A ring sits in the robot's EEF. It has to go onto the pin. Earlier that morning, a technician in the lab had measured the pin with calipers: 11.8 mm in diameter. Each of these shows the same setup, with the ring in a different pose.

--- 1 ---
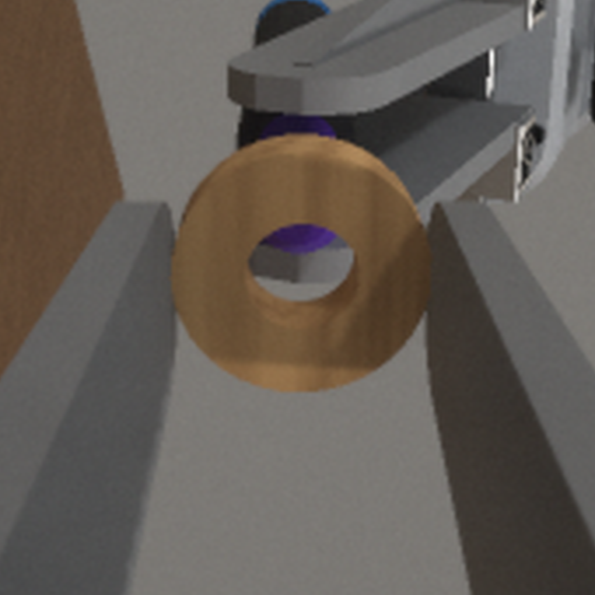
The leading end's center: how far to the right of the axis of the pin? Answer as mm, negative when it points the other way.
0

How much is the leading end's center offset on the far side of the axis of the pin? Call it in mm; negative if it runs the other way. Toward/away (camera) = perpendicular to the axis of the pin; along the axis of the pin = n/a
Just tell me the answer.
0

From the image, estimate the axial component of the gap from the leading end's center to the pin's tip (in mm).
11 mm

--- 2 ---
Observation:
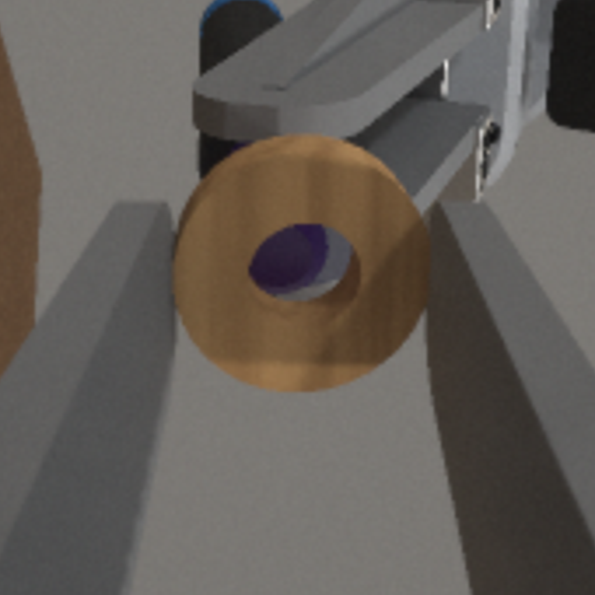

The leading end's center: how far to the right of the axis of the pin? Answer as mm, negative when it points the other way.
2

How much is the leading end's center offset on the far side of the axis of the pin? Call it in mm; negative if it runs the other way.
-1

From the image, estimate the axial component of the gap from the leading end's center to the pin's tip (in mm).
1 mm

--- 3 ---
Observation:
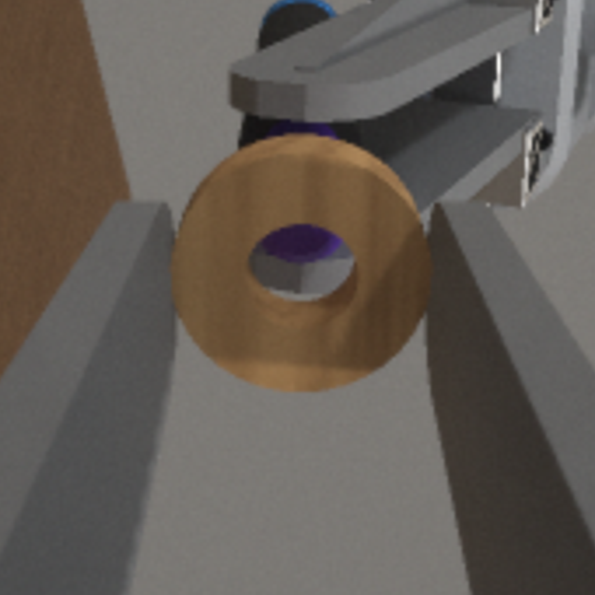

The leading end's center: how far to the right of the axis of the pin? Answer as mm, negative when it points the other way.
0

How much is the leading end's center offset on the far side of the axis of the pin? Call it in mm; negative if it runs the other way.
0

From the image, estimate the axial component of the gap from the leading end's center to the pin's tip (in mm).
7 mm

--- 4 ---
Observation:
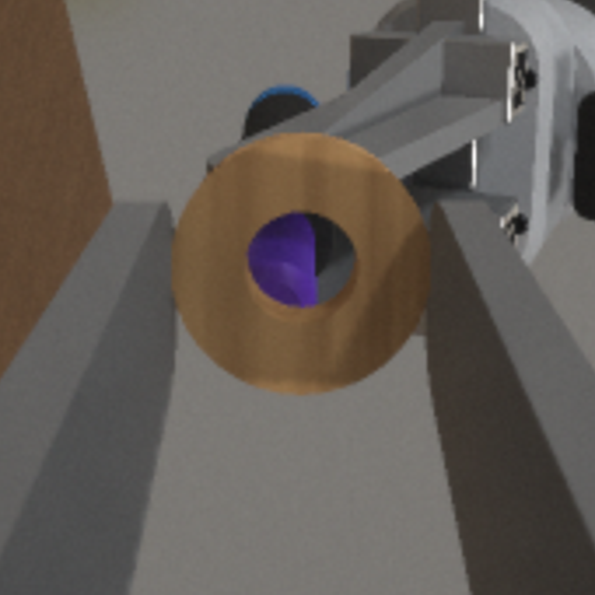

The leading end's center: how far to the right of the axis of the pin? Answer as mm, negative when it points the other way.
3

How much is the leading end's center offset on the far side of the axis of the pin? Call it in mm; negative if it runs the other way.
-12

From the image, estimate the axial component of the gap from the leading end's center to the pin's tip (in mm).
12 mm
